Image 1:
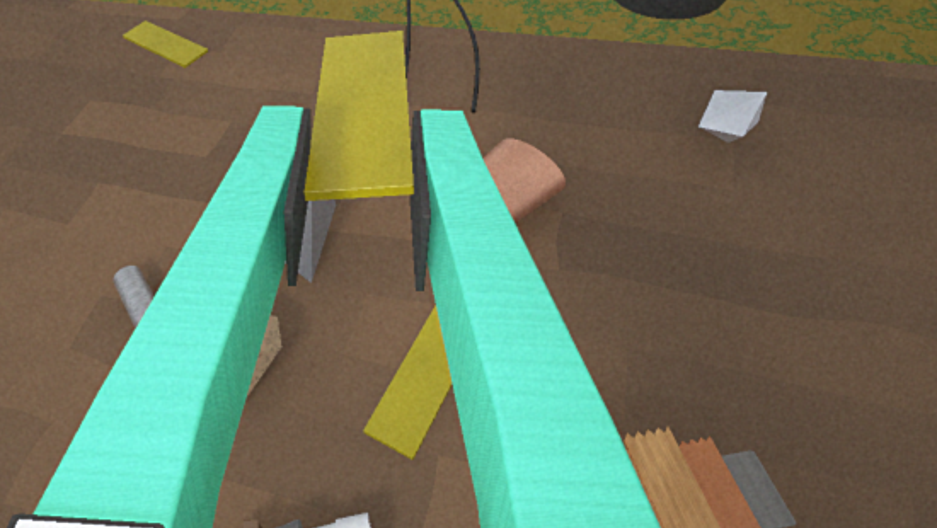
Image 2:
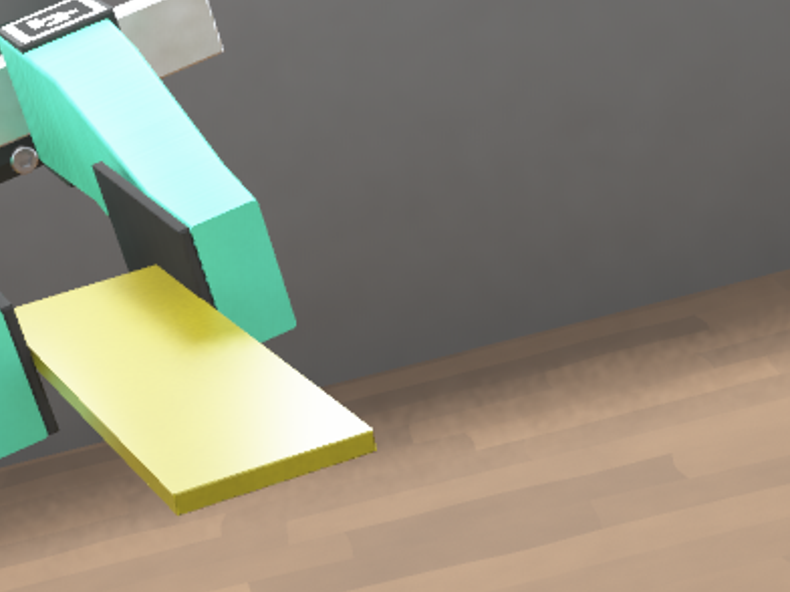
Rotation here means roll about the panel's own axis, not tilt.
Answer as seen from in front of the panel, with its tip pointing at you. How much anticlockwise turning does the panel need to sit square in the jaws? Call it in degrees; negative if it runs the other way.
7

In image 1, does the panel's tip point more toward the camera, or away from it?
away
